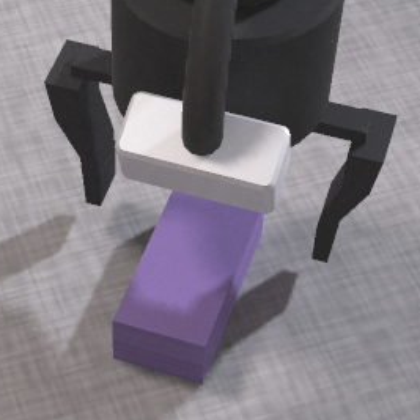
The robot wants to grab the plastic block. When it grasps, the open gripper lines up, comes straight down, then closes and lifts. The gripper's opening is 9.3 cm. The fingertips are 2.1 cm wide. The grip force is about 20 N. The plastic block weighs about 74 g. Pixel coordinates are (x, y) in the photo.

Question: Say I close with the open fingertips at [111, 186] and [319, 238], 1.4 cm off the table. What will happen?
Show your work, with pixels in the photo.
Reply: Way in: clear.
The fingers overlap it by 1.1 cm from their tips.
Width at the pads: 3.8 cm
Once gripped, the pads press on it head-on.
Weight: about 74 g
Center of mass: [191, 275], 3.6 cm horizontally from the middle of where it's gripped
The pads can hold that.
Answer: It's held firmly, and lifts cleanly.
